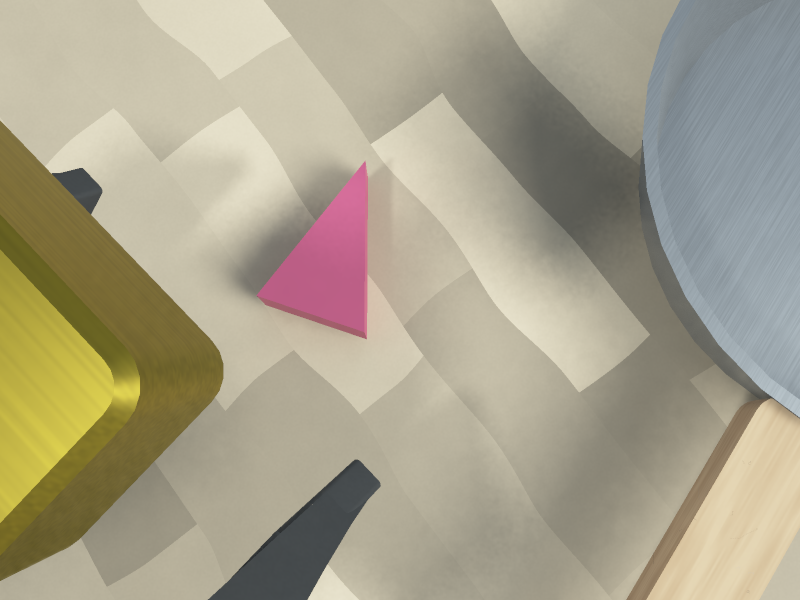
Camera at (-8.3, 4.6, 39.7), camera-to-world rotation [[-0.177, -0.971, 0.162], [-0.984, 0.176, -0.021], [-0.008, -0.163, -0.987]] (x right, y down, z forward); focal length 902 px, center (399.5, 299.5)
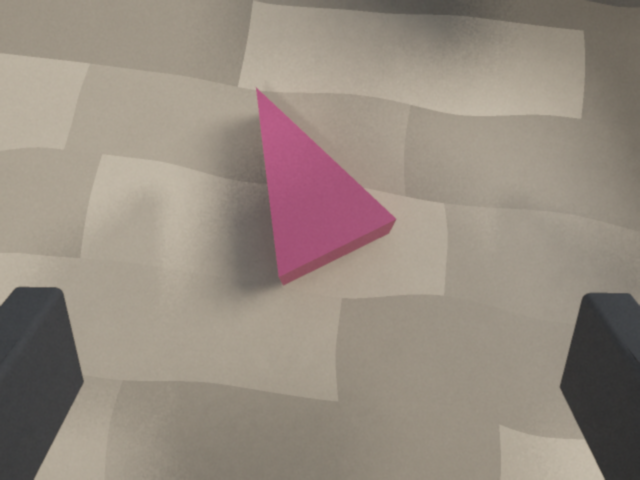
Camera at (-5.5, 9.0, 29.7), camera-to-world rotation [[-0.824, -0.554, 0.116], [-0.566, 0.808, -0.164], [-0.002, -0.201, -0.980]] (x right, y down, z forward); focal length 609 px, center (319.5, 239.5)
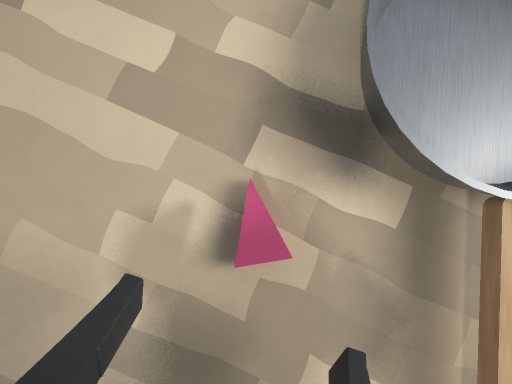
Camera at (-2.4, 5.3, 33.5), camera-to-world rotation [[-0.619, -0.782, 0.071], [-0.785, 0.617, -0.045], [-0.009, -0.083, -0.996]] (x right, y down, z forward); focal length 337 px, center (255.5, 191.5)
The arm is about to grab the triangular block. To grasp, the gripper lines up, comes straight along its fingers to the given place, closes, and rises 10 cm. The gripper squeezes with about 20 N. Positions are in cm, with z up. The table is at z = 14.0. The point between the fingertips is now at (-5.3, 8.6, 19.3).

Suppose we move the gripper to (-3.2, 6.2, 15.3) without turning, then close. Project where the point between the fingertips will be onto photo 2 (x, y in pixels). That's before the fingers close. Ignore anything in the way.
(307, 215)

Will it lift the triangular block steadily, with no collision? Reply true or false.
true

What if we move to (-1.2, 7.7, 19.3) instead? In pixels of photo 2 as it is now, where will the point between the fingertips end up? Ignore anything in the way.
(163, 162)

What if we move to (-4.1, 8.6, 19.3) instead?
(263, 299)

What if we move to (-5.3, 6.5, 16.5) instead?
(376, 264)

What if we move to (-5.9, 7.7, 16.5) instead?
(370, 327)

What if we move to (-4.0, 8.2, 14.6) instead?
(289, 304)
